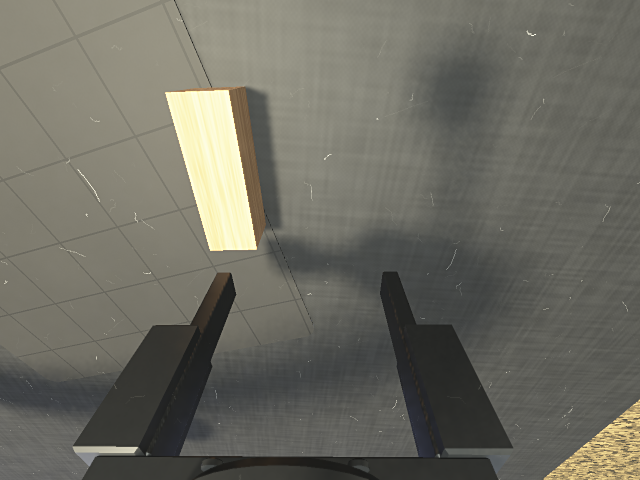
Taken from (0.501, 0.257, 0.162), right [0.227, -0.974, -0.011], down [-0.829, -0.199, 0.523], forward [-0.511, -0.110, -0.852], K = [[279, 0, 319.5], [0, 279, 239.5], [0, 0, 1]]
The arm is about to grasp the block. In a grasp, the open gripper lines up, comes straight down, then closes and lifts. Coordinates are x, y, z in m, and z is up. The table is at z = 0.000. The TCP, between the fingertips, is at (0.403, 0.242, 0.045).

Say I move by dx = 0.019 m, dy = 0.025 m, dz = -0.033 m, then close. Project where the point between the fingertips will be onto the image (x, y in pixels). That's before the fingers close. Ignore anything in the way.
(276, 214)

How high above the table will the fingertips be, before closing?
0.011 m

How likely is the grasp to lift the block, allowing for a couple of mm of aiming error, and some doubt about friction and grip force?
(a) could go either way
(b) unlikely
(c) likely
c

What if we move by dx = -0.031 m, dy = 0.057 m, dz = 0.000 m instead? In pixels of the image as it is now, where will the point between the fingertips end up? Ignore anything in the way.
(199, 304)

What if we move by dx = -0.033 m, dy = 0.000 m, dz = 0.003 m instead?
(295, 326)

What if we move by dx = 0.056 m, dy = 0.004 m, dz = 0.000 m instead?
(325, 185)

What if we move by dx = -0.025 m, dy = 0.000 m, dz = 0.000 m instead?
(298, 314)

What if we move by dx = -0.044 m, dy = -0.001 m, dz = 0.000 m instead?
(294, 335)

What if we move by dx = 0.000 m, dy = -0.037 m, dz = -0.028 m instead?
(366, 264)
